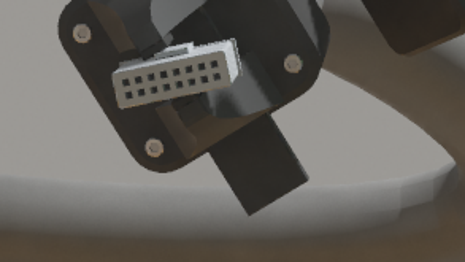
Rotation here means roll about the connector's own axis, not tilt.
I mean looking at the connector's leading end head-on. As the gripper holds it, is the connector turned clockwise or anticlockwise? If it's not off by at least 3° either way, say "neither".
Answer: clockwise
